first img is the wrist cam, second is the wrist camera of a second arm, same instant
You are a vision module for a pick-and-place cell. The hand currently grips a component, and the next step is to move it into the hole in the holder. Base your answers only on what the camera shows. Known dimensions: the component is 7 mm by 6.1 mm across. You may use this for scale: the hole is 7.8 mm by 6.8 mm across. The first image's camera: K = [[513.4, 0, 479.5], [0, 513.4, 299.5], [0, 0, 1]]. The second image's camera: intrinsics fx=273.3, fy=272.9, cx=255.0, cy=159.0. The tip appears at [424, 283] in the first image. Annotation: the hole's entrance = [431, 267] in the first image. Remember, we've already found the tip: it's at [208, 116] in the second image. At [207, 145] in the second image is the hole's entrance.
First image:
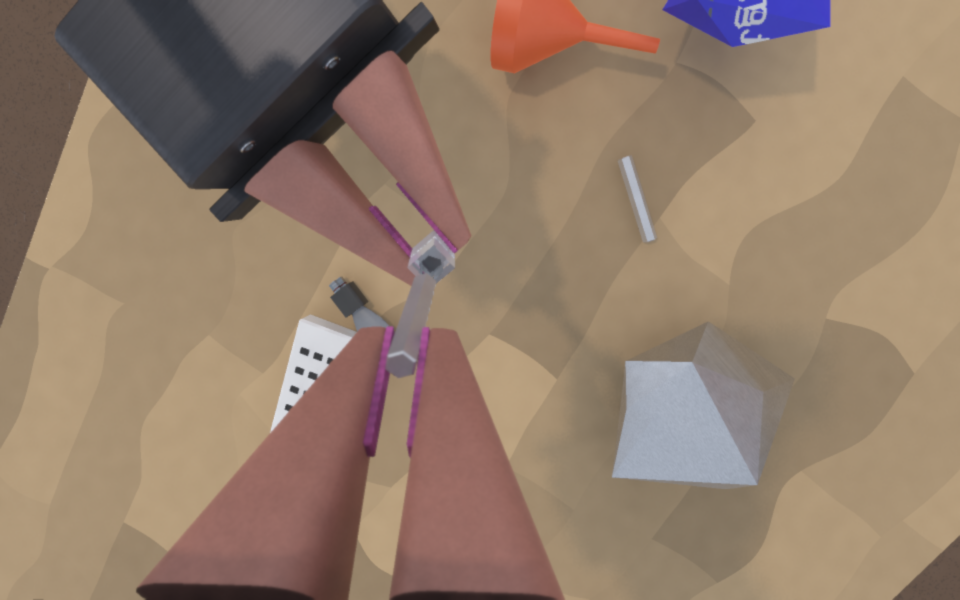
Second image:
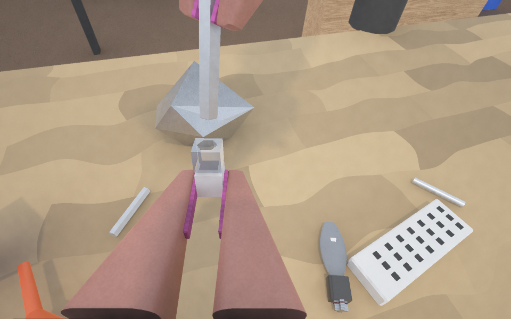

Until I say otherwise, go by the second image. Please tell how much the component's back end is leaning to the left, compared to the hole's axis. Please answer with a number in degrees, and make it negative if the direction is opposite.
-6
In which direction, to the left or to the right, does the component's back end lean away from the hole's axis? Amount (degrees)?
Right, 6°
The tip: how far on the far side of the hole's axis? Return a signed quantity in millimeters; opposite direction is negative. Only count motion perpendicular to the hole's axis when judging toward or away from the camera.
-0.5
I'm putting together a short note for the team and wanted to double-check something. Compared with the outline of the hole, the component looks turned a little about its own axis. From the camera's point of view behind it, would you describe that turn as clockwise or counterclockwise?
Clockwise
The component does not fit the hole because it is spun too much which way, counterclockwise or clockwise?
clockwise
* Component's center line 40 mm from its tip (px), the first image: [402, 359]
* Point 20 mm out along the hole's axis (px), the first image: [428, 290]
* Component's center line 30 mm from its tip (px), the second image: [209, 22]
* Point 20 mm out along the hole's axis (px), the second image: [201, 94]
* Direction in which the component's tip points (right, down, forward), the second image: [-0.11, 0.81, 0.57]
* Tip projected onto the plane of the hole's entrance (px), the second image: [211, 145]
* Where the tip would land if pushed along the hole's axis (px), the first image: [426, 270]
